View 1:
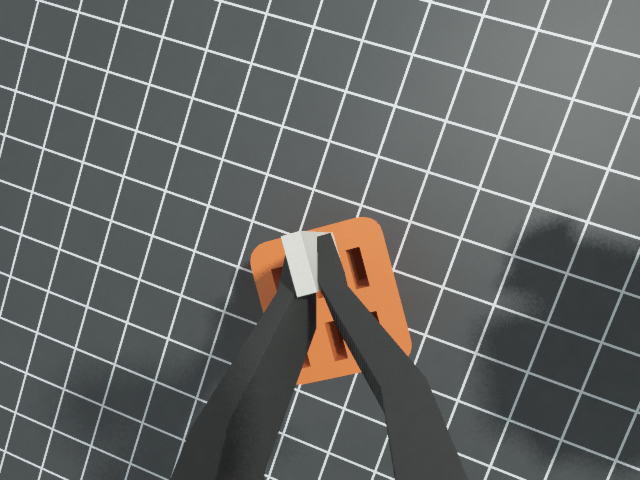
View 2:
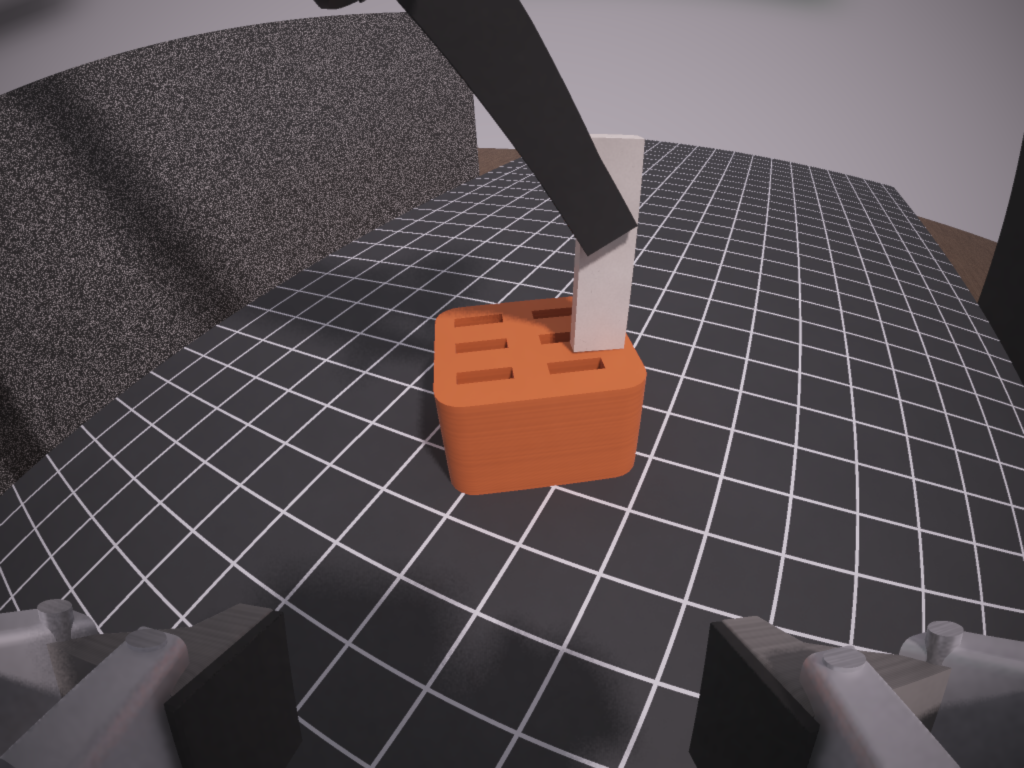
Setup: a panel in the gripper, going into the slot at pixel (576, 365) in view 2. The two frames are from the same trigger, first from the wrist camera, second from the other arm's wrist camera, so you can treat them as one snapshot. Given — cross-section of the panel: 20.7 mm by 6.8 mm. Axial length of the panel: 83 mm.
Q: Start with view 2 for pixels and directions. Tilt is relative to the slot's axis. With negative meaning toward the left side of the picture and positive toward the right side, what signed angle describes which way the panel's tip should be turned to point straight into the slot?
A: +2°

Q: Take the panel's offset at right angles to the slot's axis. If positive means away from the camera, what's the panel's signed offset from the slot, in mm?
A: +13.4 mm

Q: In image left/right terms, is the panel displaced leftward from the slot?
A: No

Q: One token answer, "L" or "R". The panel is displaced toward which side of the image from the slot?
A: R
